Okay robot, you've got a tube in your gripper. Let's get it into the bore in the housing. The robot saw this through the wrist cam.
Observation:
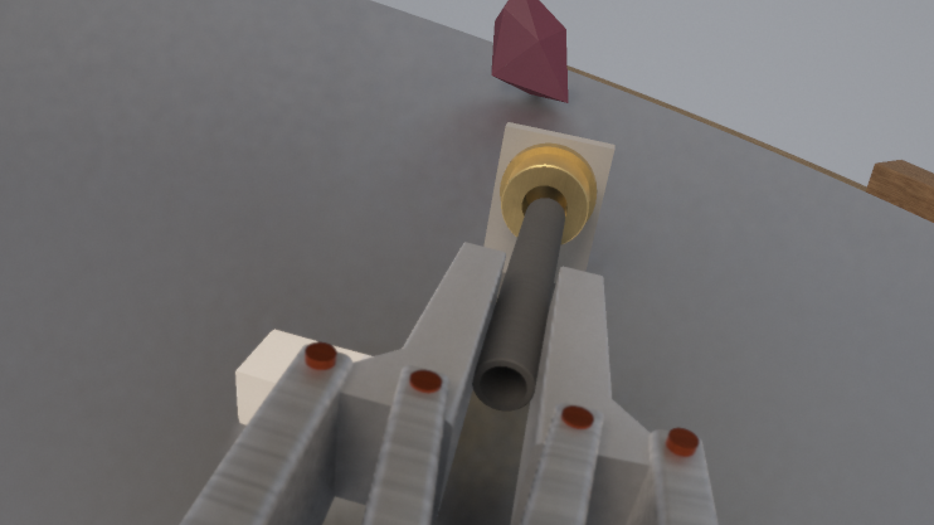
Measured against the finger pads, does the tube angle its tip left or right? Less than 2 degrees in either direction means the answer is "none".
none
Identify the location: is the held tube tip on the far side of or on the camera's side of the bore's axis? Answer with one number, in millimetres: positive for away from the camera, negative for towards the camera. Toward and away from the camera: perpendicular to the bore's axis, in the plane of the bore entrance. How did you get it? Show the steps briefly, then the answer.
Tip at (545, 217), bore at (544, 207)
Gap along the axis ≈ 2.3 mm
Pushed straight in, it lands at (546, 214)
Its miss has a component of 6.2 px away from the camera
Scale that way ≈ 3.38 px/mm
Offset = 6.2 / 3.38 = 1.8 mm
Answer: 1.8
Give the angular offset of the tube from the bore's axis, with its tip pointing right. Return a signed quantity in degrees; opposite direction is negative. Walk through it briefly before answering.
Tip at (545, 217)
50 mm back along its center line: (524, 299)
If it were straight, that would be at (525, 299)
The difference has a component of 1.4 px left
At about 4.72 px/mm, that's 1.4 / 4.72 = 0.3 mm
Its back end leans asin(0.3 / 50) = 0° that way
Answer: 0
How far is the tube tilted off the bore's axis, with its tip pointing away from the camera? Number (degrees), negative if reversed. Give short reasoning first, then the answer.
If it were straight, the tube would be seen about 21° from end-on
It's seen about 21° from end-on
Its back end leans 21 - 21 = 0°
Answer: 0
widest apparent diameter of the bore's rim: 46 px
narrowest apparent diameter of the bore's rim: 43 px
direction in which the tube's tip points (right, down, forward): [0.00, -0.39, 0.92]
